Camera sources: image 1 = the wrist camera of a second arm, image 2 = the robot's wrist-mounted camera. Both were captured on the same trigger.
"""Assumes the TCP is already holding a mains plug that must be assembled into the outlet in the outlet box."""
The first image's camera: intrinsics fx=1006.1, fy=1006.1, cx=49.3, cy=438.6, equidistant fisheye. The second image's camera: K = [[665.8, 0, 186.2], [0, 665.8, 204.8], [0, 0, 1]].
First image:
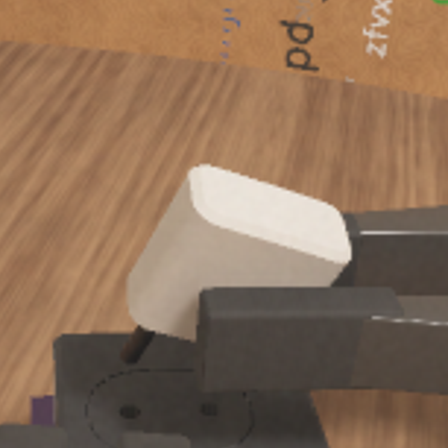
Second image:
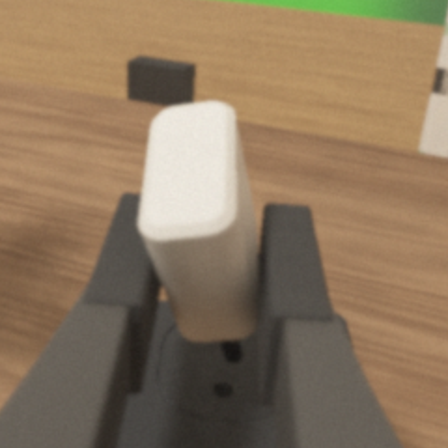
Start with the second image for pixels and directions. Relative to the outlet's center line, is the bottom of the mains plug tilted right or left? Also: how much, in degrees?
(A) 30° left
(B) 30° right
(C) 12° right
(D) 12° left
C
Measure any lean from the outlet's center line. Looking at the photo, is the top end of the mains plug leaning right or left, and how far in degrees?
Left, 12°
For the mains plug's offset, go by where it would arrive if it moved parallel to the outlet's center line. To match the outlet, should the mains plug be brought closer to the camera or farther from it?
Closer
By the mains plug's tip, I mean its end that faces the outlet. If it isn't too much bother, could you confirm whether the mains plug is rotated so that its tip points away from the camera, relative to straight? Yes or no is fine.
Yes
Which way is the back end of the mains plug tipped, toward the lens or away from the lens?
Toward the lens
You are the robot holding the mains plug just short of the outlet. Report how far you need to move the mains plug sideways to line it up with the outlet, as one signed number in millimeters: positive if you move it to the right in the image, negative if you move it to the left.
-1.5 mm
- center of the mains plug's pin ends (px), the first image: (166, 367)
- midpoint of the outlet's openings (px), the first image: (170, 410)
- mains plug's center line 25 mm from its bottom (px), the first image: (214, 297)
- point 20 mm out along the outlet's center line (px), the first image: (175, 341)
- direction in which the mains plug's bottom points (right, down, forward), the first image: [-0.33, 0.54, 0.78]
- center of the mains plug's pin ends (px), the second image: (233, 320)
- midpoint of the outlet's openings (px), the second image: (223, 362)
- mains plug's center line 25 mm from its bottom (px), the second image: (214, 254)
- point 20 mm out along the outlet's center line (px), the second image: (229, 293)
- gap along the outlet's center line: 11.6 mm
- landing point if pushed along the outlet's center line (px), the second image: (230, 359)
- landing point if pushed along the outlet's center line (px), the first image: (163, 406)
